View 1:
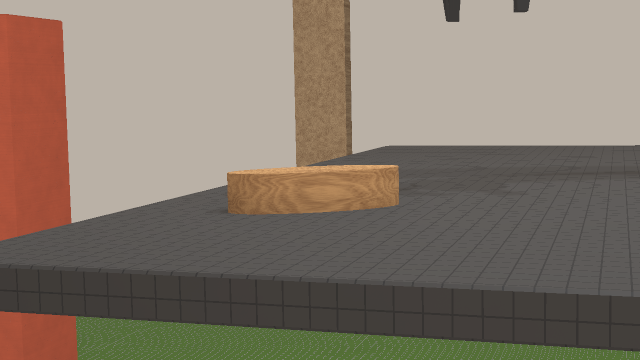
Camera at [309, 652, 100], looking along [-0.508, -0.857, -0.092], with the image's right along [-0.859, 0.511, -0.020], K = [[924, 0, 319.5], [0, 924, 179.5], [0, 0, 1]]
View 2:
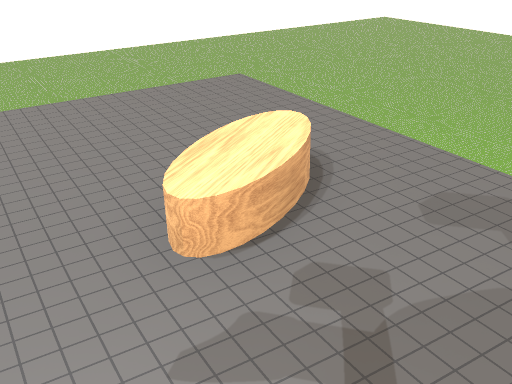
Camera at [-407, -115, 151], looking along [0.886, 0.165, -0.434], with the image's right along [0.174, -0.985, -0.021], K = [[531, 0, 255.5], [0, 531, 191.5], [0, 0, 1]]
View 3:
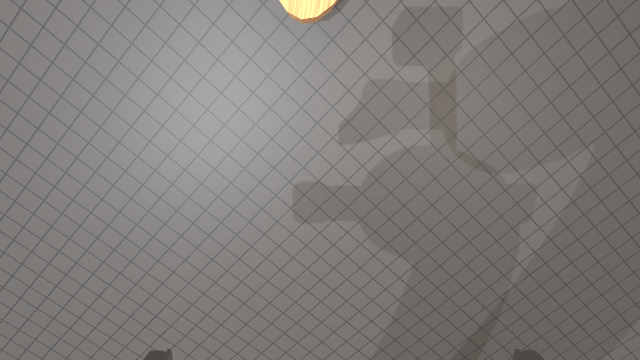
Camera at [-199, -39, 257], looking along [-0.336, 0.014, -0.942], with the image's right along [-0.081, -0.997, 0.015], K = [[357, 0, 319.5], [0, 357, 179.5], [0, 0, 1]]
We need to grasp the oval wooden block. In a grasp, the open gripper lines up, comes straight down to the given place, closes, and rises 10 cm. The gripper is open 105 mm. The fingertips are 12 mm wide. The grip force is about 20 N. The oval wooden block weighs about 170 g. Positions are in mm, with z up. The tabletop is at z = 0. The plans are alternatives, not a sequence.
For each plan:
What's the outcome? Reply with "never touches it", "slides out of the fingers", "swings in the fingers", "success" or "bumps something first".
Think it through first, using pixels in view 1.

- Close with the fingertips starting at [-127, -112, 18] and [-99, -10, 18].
Open fingertips: [304, 180] and [335, 191]
Their height above the table: 18 mm
Way in: clear.
The fingers overlap it by 16 mm from their tips.
Width at the pads: 65 mm
Once gripped, the pads press on it head-on.
Weight: about 170 g
Center of mass: [315, 188], 7 mm horizontally from the middle of where it's gripped
The pads can hold that.
Answer: success

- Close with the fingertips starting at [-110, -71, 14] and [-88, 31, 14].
Open fingertips: [310, 189] and [351, 201]
Their height above the table: 14 mm
Way in: a finger hits the oval wooden block at [315, 167].
Answer: bumps something first

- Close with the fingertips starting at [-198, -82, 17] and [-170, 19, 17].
Open fingertips: [383, 179] and [424, 190]
Their height above the table: 17 mm
Way in: clear.
The fingers overlap it by 18 mm from their tips.
They meet a corner or a slope.
That's too steep for friction to hold.
Answer: slides out of the fingers

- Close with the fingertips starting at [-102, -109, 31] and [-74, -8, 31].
Open fingertips: [282, 169] and [311, 178]
Their height above the table: 31 mm
Way in: clear.
The fingers overlap it by 3 mm from their tips.
Width at the pads: 64 mm
Once gripped, the pads press on it head-on.
Weight: about 170 g
Center of mass: [315, 188], 17 mm horizontally from the middle of where it's gripped
The pads can hold that.
Answer: success

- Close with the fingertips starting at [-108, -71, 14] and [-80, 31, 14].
Open fingertips: [308, 190] and [342, 202]
Their height above the table: 14 mm
Way in: a finger hits the oval wooden block at [314, 168].
Answer: bumps something first
